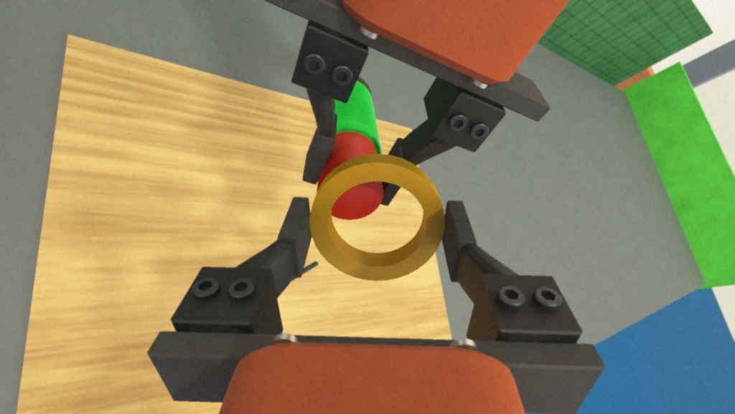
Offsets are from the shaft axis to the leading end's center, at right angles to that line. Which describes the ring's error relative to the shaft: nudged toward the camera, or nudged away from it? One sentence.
It's nudged away from the camera.

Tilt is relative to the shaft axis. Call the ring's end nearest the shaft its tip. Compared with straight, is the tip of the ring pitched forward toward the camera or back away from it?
The tip is pitched back away from the camera.

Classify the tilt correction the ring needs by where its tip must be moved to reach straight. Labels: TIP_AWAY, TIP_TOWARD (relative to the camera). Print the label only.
TIP_TOWARD

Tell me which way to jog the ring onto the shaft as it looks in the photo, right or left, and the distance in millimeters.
Left, 9.3 millimeters

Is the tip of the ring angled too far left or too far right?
Too far right

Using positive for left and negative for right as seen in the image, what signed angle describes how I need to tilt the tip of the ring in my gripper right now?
4.4°

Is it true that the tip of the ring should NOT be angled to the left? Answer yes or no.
no
